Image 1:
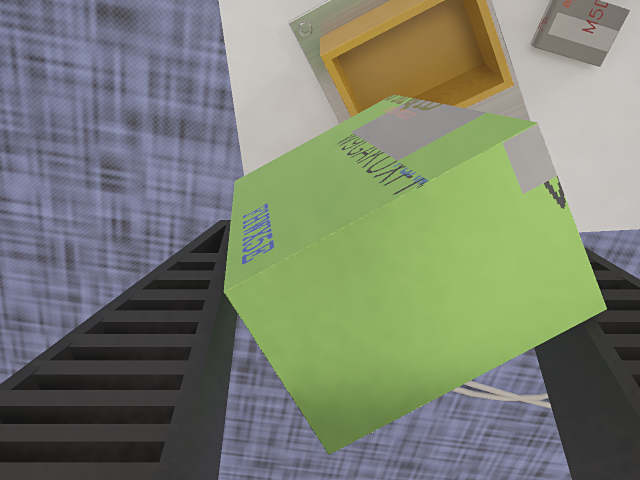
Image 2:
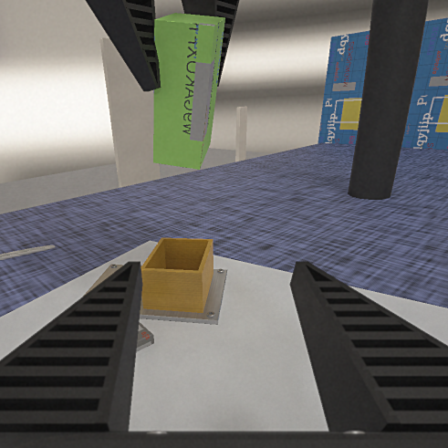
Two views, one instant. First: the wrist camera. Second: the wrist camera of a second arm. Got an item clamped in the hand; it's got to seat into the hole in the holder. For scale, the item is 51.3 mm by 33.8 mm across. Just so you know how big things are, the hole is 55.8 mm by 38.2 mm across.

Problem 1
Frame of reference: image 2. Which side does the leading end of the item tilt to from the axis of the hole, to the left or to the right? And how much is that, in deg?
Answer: Left, 6°
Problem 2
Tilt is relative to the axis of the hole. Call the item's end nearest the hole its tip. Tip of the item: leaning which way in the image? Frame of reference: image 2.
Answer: Left
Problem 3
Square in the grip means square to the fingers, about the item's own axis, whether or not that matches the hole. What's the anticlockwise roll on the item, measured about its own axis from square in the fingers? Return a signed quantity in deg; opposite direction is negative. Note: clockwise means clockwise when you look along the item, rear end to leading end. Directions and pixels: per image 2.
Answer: 28
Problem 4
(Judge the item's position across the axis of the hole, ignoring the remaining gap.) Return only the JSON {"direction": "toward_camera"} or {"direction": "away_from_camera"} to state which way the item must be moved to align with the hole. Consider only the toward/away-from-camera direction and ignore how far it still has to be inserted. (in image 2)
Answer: {"direction": "toward_camera"}
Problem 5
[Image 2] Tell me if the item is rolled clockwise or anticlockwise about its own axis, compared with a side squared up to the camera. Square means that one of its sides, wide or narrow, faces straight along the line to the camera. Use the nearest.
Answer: Clockwise
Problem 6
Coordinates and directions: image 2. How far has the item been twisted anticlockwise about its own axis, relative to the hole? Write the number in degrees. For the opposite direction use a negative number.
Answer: 0
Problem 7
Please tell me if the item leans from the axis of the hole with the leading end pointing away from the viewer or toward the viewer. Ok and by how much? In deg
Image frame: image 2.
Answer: Away, 14°
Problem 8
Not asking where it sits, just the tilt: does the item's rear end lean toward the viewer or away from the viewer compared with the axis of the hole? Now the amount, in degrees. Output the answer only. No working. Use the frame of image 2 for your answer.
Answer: Toward, 14°
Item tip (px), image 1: [340, 188]
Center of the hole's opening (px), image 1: [418, 70]
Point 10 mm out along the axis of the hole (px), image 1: [422, 78]
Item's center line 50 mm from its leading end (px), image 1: [378, 238]
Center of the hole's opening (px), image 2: [179, 253]
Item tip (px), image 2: [183, 152]
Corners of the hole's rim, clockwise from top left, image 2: [163, 238], [208, 240], [198, 270], [144, 268]
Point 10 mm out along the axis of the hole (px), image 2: [178, 240]
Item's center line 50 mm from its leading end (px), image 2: [188, 79]
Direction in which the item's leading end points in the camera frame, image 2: [-0.06, 0.75, 0.66]
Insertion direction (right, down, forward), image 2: [0.05, 0.89, 0.45]
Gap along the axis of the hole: 67.9 mm
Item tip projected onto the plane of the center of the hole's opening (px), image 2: [187, 236]
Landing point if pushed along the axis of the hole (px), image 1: [334, 113]
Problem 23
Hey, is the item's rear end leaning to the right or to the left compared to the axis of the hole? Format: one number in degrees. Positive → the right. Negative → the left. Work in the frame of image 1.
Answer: 11
